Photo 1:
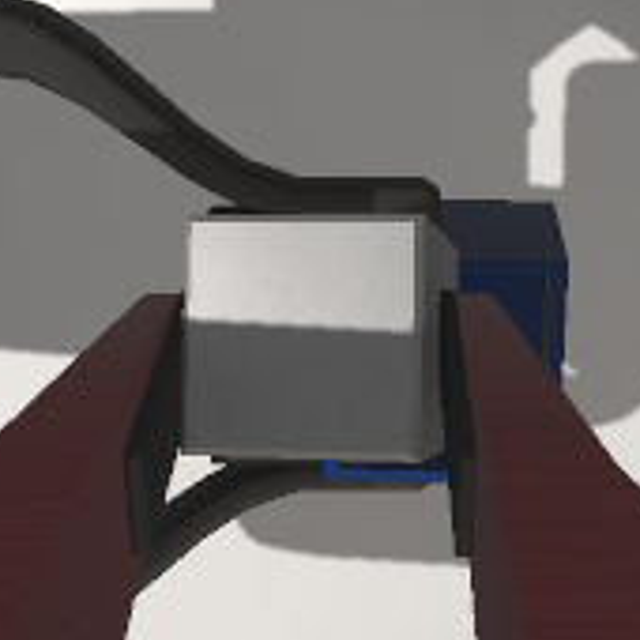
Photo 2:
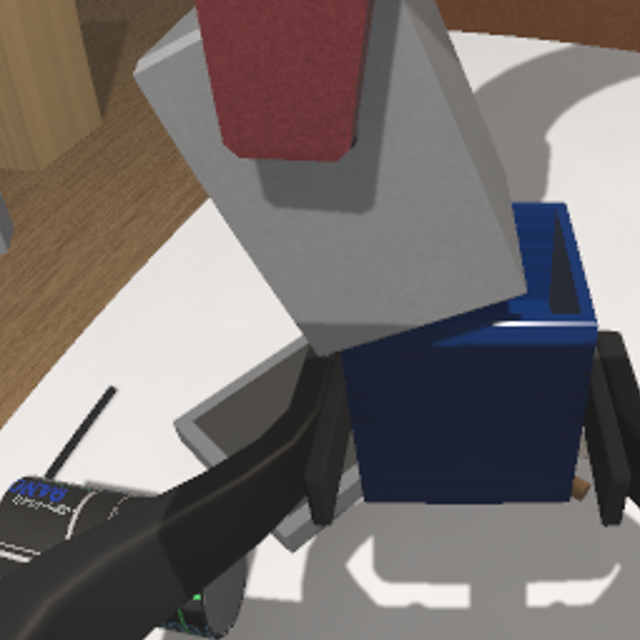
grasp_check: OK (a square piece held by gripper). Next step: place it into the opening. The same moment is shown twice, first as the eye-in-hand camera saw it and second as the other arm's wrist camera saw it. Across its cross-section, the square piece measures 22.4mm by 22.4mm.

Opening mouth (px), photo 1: (443, 375)
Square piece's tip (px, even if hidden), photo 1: (361, 346)
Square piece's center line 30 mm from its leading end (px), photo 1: (309, 337)
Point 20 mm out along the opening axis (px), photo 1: (438, 440)
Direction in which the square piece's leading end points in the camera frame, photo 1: [0.15, 0.02, 0.99]
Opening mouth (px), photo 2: (467, 253)
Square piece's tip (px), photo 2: (422, 263)
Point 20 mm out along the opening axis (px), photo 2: (467, 102)
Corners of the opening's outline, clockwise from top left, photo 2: (377, 206), (556, 206), (581, 313), (353, 313)
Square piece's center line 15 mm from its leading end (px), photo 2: (365, 152)
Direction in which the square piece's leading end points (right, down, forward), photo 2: [0.36, 0.72, 0.59]
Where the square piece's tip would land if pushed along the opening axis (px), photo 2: (423, 297)
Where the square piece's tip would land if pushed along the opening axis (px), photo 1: (364, 333)
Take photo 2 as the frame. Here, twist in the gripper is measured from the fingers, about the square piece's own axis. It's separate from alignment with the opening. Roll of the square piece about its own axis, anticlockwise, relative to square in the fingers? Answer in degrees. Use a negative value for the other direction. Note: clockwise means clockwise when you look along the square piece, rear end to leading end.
-1.1
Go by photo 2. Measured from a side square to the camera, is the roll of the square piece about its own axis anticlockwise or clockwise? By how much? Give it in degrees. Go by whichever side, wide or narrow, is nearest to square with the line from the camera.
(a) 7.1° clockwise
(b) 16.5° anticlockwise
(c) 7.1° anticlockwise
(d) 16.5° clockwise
d
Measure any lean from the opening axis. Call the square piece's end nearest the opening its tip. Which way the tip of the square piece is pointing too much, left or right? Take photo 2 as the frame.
It points too much to the right.
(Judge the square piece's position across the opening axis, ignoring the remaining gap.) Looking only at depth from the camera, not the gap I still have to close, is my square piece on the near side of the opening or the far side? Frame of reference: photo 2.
It's on the near side.
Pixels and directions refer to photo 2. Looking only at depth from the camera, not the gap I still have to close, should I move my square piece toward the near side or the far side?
Toward the far side.
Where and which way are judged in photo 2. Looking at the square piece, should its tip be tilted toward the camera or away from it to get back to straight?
toward
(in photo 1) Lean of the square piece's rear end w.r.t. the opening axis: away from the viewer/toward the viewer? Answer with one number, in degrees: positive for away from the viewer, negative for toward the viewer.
-19.6
